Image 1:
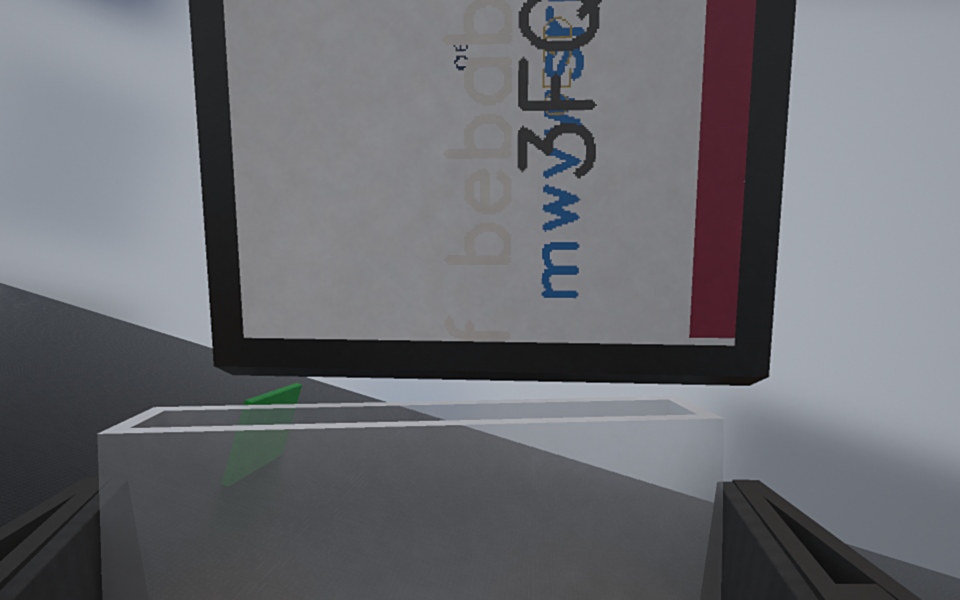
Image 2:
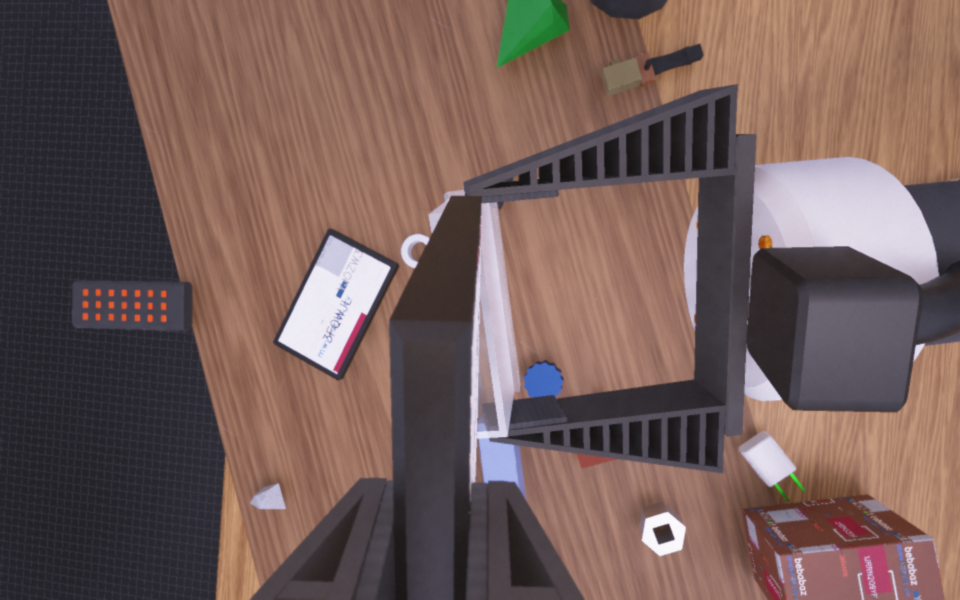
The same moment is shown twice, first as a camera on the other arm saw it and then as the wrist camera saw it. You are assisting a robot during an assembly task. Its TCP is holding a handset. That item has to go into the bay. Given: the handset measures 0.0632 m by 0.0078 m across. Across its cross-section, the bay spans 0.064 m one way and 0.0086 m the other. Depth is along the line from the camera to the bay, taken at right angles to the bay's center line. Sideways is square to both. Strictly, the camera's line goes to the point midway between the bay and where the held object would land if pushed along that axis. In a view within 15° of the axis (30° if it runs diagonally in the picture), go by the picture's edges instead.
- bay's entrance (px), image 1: (424, 412)
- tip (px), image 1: (483, 374)
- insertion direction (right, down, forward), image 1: [0.01, 1.00, 0.04]
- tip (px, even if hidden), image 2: (465, 311)
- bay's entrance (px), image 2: (469, 331)
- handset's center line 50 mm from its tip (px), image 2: (456, 389)
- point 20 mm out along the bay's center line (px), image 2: (459, 358)
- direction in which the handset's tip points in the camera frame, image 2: [0.01, -0.28, 0.96]
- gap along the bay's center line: 4.5 mm
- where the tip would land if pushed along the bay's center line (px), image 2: (467, 306)
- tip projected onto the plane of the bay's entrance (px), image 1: (484, 411)

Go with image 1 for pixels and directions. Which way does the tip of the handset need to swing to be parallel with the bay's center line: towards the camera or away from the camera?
towards

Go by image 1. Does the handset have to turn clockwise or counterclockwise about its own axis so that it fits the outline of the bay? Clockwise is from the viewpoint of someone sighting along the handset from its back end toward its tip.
counterclockwise
